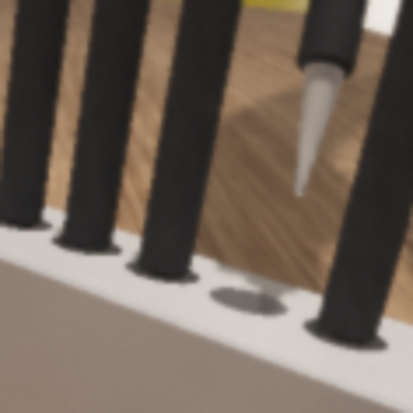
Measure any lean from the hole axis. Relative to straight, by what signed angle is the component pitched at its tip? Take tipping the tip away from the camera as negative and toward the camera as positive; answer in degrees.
+21°
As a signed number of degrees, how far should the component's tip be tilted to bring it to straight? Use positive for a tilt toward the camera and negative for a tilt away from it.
-21°
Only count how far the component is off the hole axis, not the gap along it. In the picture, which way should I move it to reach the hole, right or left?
left
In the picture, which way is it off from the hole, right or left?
right
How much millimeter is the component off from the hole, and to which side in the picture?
4.3 mm to the right
